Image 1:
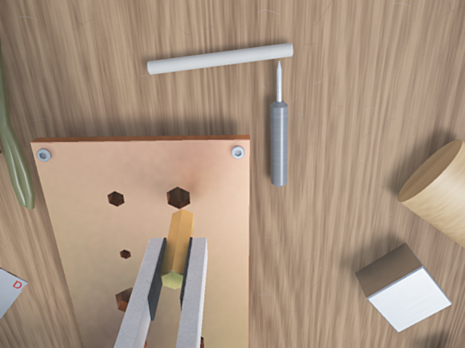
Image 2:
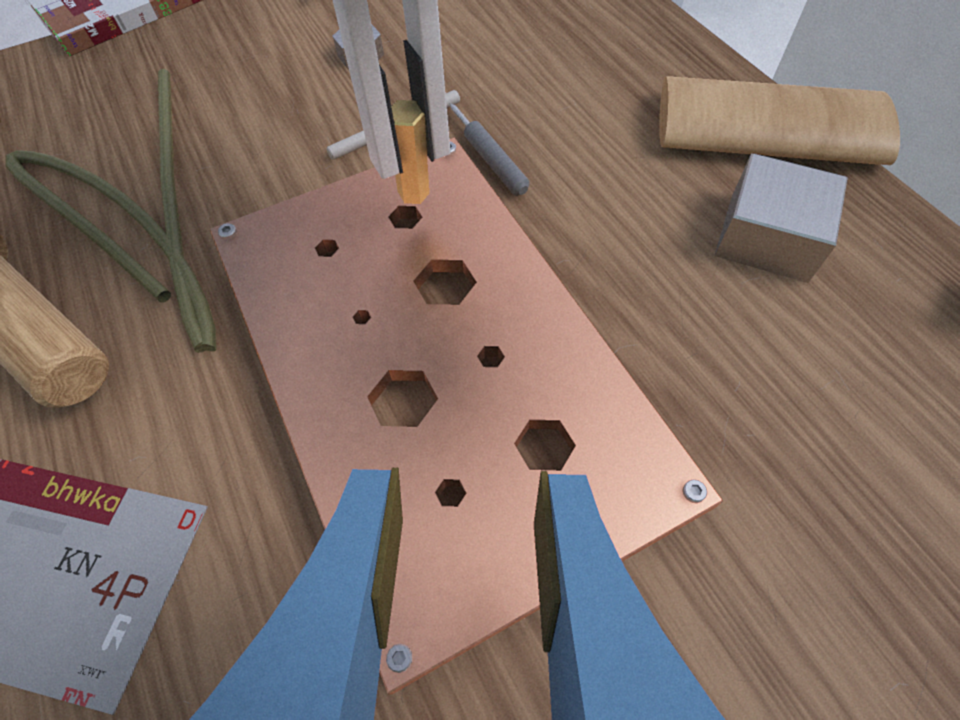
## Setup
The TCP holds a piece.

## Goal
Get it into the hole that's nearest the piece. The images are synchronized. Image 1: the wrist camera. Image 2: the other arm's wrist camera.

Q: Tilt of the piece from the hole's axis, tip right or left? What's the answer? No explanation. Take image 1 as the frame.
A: Left

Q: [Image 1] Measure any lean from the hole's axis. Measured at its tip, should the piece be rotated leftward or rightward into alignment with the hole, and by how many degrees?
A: Rightward, 2°

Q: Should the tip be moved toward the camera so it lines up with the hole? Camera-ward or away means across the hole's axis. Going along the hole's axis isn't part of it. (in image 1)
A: Yes
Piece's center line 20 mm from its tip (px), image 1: [178, 249]
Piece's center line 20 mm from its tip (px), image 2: [409, 151]

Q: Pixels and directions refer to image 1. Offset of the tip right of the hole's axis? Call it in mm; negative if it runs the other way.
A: 4.2

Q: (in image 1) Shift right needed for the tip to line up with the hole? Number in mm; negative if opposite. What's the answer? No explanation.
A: -4.2
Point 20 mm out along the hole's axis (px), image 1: [172, 221]
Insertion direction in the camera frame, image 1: [-0.01, -0.43, 0.90]

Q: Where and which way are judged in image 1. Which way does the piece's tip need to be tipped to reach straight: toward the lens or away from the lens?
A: Away from the lens, by 8°.

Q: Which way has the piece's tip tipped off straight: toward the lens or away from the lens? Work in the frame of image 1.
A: Toward the lens, by 8°.
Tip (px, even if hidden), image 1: [183, 217]
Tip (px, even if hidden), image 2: [413, 193]
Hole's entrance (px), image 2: [405, 217]
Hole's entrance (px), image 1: [178, 198]
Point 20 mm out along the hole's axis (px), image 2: [397, 173]
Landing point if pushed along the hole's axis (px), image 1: [186, 203]
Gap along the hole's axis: 12.3 mm
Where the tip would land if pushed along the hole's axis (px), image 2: [417, 218]
